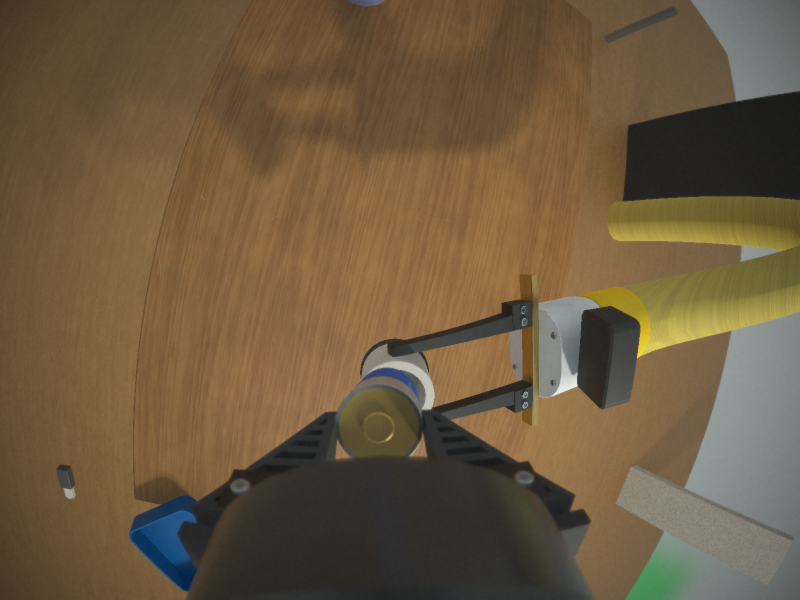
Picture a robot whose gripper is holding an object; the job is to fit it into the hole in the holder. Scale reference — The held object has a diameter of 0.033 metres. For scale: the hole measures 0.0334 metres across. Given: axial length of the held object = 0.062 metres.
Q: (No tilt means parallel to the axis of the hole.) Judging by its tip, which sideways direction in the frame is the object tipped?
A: Right
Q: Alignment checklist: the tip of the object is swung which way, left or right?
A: right
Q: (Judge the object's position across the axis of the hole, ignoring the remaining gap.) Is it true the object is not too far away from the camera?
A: Yes
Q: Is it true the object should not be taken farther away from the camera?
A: No
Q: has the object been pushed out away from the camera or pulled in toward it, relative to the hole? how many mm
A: pulled in toward the camera, 5.8 mm
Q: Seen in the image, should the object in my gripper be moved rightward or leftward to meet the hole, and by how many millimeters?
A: Rightward, 5.3 mm
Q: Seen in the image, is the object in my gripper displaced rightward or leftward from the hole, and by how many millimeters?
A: Leftward, 5.3 mm
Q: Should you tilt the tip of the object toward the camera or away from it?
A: toward
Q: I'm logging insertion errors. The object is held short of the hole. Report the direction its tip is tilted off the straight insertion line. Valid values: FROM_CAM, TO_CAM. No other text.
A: FROM_CAM
